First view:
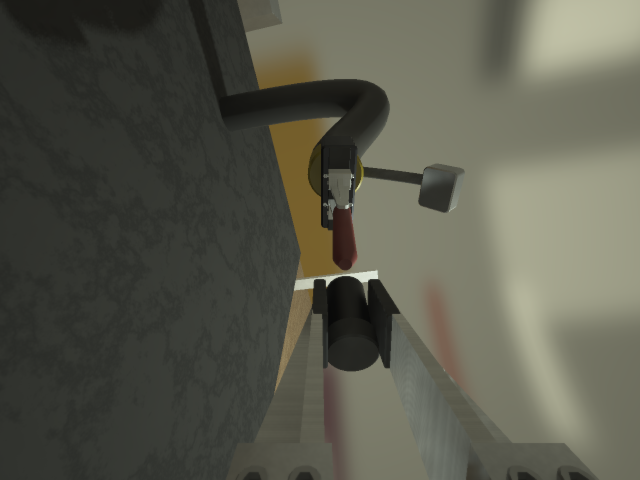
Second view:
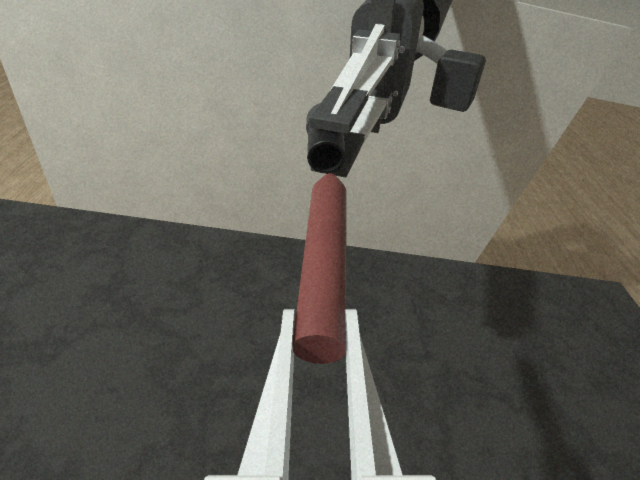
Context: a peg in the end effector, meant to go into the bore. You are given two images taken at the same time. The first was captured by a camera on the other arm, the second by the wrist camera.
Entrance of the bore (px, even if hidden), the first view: [345, 290]
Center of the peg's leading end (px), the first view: [345, 264]
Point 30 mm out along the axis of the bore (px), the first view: [341, 261]
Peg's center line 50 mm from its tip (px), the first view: [343, 232]
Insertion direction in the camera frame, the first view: [0.00, 0.49, -0.87]
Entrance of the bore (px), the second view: [326, 158]
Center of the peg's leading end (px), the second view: [330, 180]
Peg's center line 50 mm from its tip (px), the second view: [325, 248]
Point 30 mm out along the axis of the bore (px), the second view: [327, 191]
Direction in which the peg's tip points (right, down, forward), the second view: [0.06, -0.68, 0.73]
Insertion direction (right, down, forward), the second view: [0.00, -0.71, 0.70]
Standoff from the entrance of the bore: 24.0 mm
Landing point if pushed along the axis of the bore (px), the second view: [329, 155]
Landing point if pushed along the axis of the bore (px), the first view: [348, 288]

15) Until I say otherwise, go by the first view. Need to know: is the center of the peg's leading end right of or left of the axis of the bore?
Right

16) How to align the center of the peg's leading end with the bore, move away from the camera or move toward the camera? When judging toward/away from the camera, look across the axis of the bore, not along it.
Away

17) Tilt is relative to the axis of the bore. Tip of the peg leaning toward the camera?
Yes

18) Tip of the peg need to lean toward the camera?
No

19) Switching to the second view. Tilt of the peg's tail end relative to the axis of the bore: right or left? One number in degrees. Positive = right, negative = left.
-3.2

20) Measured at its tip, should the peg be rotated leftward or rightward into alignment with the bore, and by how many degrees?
Leftward, 3.2°
